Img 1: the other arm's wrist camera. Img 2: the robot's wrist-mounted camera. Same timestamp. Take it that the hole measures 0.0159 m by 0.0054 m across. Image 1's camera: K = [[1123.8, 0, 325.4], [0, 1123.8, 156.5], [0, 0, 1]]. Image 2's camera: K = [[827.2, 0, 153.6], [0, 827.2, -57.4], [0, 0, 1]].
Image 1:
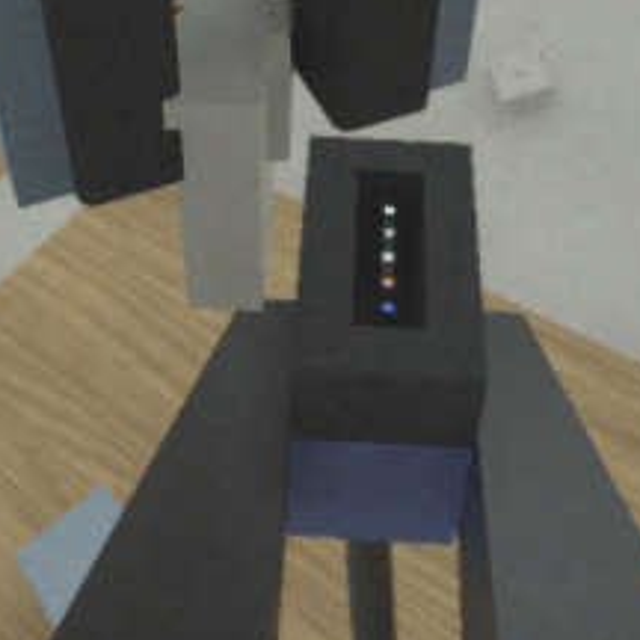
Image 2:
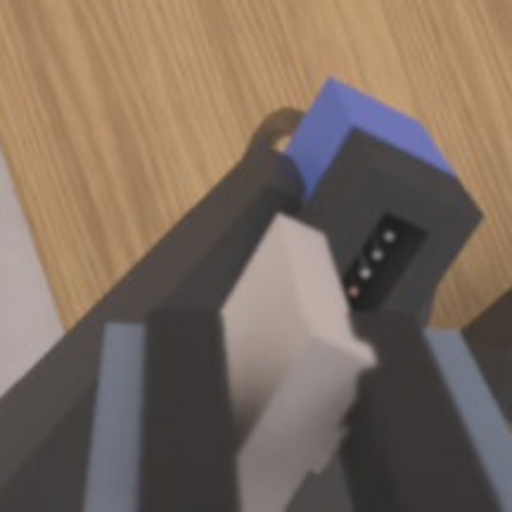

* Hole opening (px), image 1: (390, 244)
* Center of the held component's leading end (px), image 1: (235, 227)
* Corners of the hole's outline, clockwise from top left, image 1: (357, 169), (423, 172), (427, 329), (351, 325)
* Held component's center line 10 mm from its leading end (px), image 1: (231, 123)
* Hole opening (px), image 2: (368, 281)
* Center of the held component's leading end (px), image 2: (263, 285)
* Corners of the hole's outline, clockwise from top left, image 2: (385, 210), (430, 233), (352, 350), (308, 329)
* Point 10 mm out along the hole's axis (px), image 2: (392, 347)
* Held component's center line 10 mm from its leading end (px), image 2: (276, 354)
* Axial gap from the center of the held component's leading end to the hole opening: 0.44 cm
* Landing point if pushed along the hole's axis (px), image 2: (259, 259)
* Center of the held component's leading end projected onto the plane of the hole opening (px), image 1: (236, 267)
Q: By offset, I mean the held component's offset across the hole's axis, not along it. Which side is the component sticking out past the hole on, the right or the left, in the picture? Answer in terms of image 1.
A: left
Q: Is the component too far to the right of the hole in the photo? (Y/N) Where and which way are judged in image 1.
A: N
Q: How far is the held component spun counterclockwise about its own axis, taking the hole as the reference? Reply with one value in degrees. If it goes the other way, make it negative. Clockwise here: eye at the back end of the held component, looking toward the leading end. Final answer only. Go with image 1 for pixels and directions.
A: 1.2
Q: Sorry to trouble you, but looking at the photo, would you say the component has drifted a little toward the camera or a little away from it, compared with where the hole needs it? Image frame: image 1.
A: toward
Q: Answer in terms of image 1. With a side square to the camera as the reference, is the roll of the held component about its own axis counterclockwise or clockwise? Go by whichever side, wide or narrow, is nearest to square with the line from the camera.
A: Clockwise
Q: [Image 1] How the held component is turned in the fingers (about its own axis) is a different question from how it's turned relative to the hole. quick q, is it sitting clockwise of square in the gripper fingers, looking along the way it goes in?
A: yes
